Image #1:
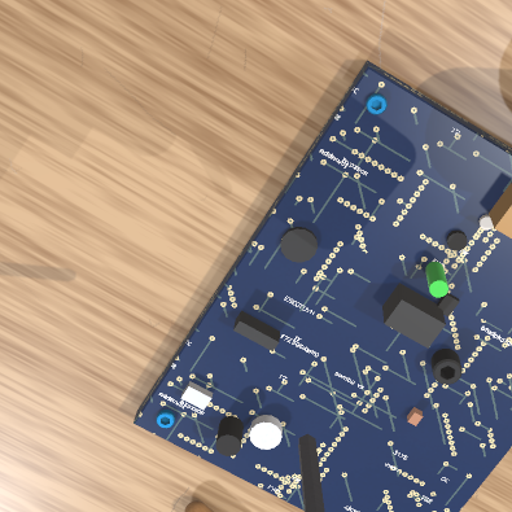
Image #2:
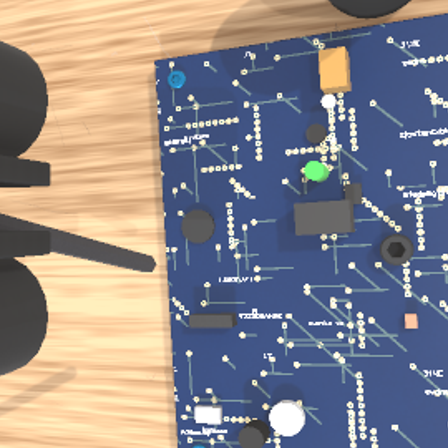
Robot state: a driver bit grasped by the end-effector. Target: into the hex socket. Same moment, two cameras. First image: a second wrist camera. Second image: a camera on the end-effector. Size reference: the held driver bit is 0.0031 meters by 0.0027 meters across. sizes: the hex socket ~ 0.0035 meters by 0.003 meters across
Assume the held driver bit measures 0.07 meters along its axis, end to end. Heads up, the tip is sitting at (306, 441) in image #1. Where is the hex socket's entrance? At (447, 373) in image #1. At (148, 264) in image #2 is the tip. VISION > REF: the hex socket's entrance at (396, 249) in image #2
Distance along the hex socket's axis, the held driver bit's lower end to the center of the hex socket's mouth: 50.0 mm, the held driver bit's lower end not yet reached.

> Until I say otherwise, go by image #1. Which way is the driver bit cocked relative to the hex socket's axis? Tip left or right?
Left

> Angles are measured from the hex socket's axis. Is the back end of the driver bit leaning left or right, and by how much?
Right, 5.1°

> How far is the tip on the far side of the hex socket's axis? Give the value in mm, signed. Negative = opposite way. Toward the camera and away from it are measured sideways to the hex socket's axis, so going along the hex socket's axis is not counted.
-22.2

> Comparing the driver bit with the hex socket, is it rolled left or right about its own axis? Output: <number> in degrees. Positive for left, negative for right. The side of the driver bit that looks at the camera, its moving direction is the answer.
-3.6

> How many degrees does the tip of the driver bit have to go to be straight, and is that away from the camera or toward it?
5.9°, toward the camera

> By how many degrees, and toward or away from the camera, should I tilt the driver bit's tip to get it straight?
5.9 degrees, toward the camera.
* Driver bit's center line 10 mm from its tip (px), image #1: (310, 476)
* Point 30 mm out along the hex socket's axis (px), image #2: (386, 256)
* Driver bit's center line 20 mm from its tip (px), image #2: (99, 252)
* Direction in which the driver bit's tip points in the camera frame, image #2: [0.43, 0.14, 0.89]
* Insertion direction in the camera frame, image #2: [0.43, 0.00, 0.90]
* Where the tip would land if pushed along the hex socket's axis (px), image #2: (225, 252)
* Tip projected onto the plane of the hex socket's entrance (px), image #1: (311, 292)
